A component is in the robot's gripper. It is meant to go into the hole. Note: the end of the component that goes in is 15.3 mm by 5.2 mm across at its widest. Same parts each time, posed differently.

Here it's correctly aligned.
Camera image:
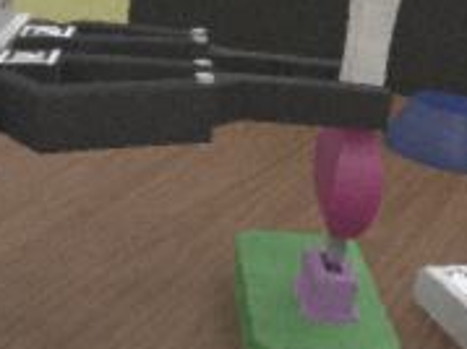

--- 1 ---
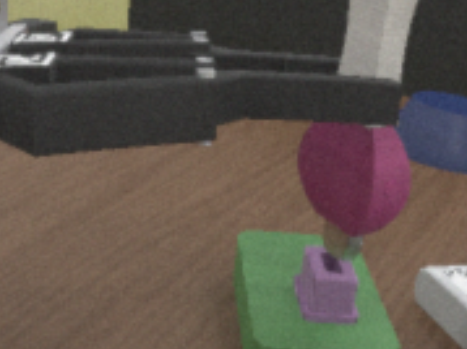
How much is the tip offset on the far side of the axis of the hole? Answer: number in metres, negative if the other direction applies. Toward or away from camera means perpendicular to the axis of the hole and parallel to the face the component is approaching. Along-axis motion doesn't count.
-0.0058
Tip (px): (337, 254)
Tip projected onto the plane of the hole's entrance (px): (334, 270)

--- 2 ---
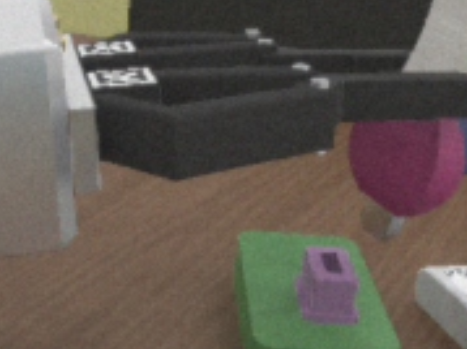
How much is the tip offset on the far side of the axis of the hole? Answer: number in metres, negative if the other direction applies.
0.0038
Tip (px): (373, 232)
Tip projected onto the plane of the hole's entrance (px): (367, 264)

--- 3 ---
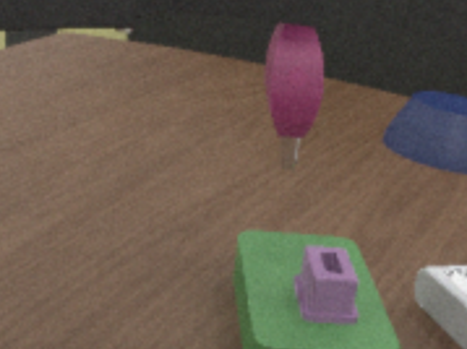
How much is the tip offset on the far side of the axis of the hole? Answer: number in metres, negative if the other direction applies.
0.0048
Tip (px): (286, 165)
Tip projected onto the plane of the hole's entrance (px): (275, 247)

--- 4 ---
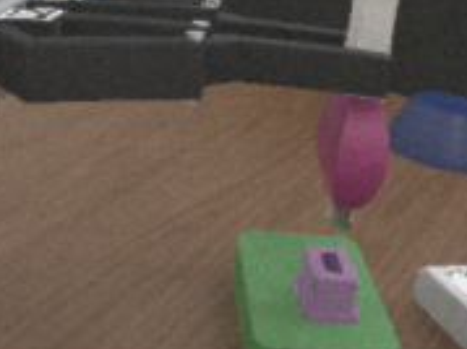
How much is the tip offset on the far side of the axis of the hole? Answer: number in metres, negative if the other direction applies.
0.0001
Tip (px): (336, 229)
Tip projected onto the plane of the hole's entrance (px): (330, 262)

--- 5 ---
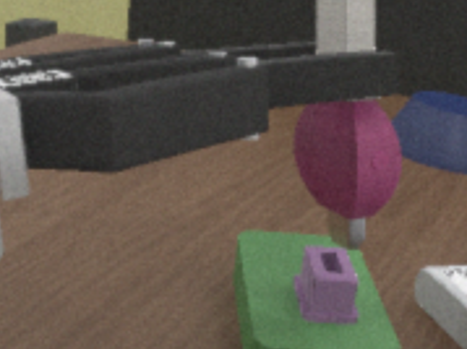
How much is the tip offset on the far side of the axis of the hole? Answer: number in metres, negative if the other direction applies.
-0.0109
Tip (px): (344, 244)
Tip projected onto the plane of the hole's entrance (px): (338, 278)

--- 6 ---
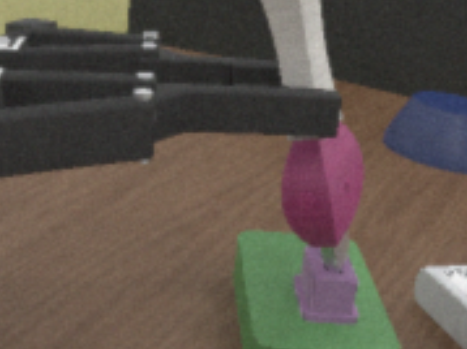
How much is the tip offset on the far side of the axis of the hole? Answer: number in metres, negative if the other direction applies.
-0.0036
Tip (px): (337, 265)
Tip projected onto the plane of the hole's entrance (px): (337, 268)

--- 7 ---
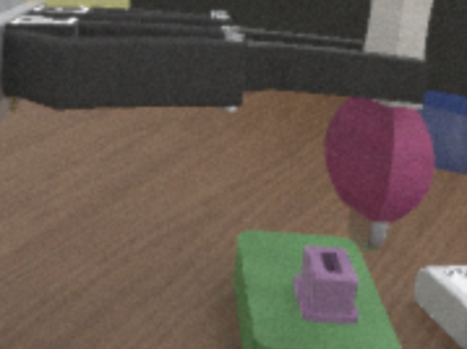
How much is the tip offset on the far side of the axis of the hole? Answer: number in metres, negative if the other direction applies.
-0.0103
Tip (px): (362, 245)
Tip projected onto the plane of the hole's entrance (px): (355, 281)
